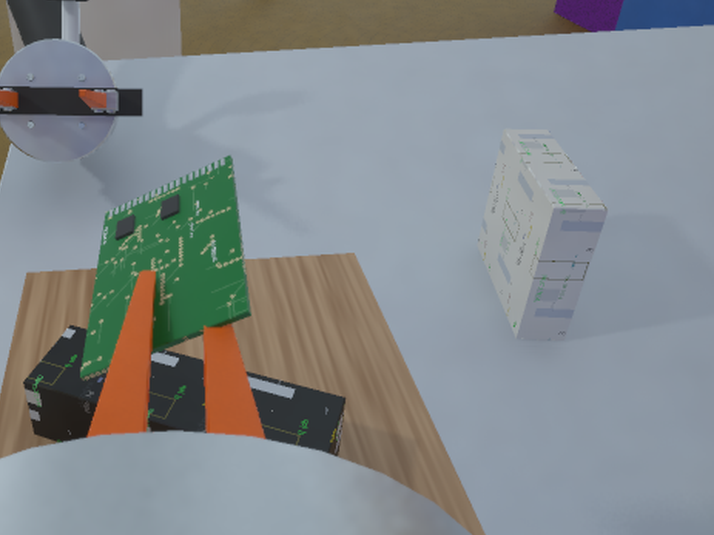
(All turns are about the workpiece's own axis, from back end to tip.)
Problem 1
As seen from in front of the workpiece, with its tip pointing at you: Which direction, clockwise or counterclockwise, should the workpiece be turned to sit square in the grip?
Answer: counterclockwise

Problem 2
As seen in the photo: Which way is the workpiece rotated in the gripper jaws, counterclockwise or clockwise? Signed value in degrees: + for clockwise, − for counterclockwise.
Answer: -29

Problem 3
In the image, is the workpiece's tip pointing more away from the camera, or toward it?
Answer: away
